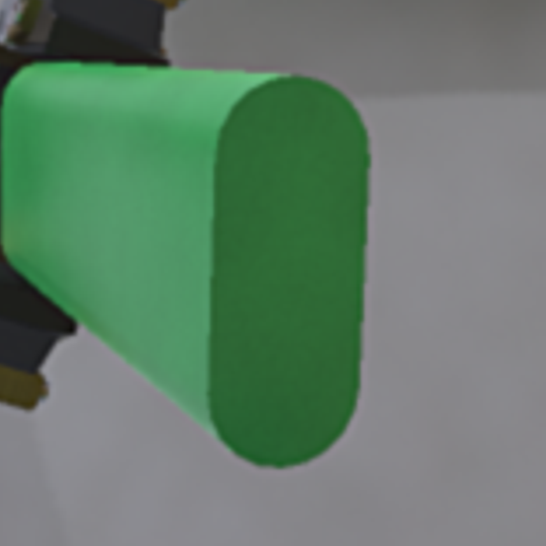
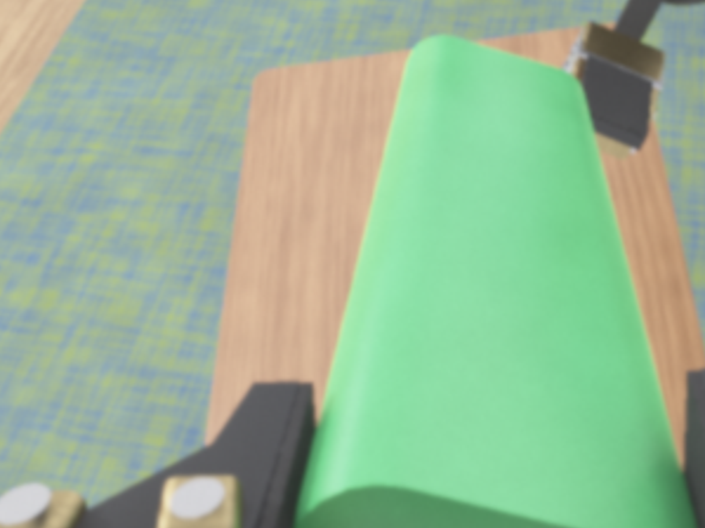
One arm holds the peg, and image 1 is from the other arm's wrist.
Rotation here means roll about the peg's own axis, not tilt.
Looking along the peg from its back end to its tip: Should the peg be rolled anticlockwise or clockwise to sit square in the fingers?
anticlockwise
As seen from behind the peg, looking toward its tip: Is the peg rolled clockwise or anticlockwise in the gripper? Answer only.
clockwise
